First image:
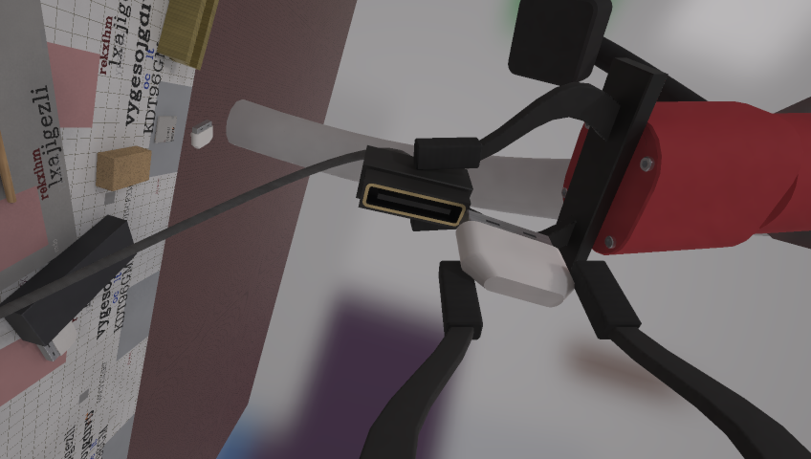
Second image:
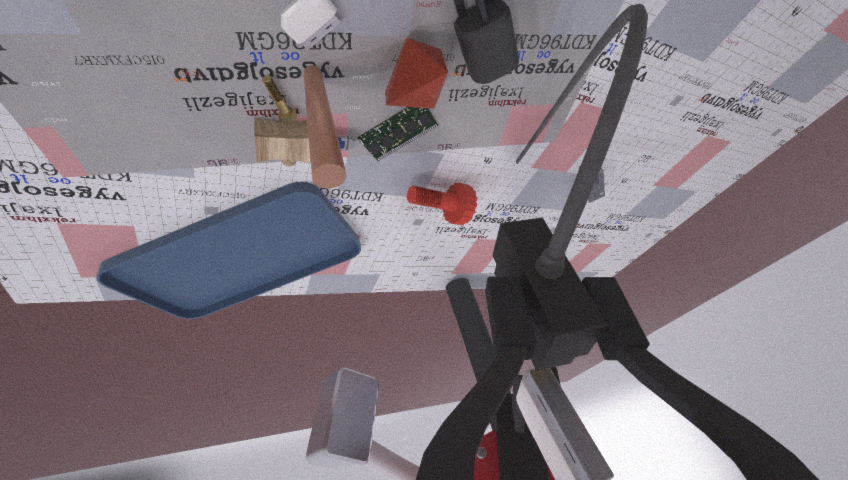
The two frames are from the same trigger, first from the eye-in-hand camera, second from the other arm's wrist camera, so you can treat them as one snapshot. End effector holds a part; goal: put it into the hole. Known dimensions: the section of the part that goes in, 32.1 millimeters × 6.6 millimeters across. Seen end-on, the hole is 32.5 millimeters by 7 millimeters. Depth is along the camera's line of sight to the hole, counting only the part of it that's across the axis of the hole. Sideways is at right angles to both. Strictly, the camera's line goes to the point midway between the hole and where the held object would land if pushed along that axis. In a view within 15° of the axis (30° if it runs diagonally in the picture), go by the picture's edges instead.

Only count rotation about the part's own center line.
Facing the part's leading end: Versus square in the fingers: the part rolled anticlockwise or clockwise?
Anticlockwise
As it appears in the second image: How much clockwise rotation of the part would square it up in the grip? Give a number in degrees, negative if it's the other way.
21
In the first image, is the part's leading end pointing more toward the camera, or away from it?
Away
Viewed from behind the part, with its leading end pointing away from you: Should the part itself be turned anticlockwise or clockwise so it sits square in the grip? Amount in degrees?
Anticlockwise, 21°
